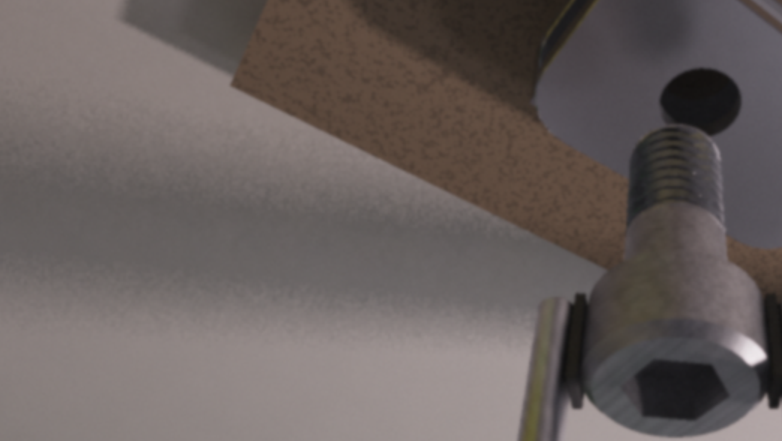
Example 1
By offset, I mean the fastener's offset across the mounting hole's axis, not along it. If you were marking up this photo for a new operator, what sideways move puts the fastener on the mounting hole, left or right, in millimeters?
Right, 7.2 mm

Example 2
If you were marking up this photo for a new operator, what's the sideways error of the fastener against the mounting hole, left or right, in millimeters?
Left, 7.2 mm

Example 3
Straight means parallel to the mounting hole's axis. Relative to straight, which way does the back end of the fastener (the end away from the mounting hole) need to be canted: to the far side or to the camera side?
Far side

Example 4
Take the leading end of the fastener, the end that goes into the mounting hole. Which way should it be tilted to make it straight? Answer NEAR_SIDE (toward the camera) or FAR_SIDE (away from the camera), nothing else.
NEAR_SIDE

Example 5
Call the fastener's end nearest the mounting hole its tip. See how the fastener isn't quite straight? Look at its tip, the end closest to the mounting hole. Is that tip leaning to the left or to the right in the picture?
Right

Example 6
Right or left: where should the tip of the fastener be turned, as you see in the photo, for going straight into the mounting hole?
left

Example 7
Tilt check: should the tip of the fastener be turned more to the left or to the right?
left

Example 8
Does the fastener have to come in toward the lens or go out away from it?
out

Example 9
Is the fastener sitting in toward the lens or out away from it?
in

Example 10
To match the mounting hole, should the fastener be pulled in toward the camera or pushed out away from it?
Pushed out
